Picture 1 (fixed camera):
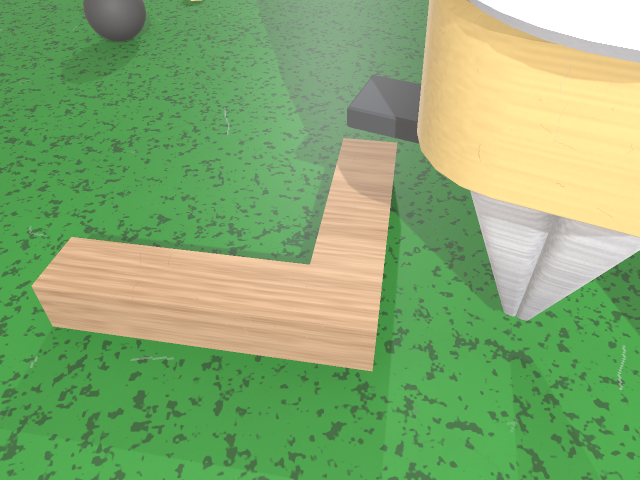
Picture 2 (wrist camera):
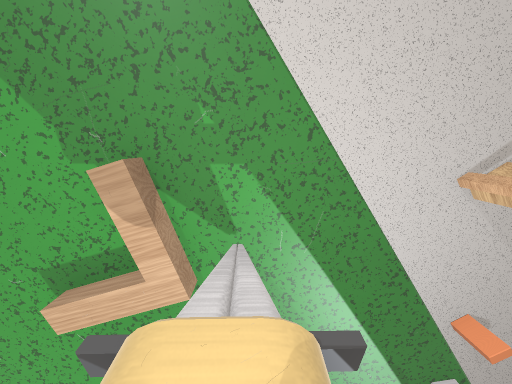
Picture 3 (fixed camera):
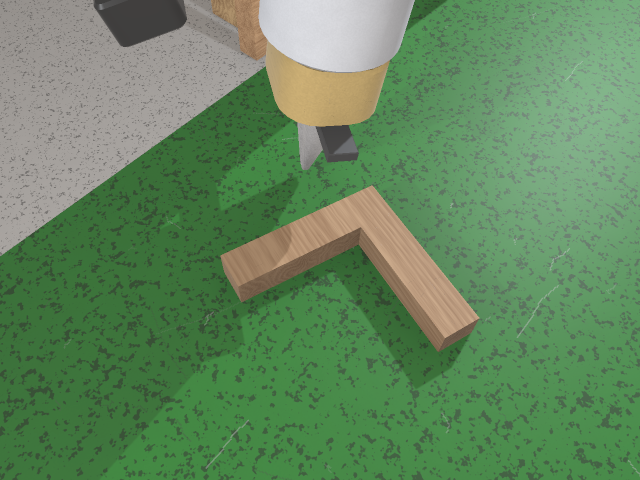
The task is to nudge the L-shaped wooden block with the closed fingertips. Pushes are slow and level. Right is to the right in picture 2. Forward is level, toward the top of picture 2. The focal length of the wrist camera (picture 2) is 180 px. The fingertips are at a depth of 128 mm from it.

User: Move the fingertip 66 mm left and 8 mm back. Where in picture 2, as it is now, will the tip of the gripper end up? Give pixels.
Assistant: (145, 257)

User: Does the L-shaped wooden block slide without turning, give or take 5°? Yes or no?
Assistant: Yes

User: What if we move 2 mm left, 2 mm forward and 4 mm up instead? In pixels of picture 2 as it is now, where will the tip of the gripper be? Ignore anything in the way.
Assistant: (234, 245)

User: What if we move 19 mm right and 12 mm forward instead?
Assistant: (264, 229)

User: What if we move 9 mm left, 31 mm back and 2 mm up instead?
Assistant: (226, 284)
